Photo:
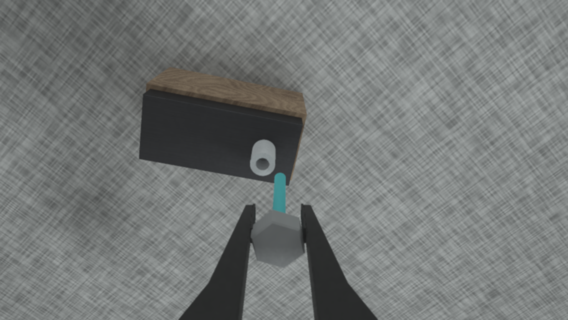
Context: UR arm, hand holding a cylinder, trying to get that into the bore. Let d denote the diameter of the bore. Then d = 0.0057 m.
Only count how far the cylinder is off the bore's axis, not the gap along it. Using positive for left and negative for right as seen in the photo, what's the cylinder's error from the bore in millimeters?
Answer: -8 mm
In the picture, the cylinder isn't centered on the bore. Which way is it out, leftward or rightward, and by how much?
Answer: Rightward, 8 mm
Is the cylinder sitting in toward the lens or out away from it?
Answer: out
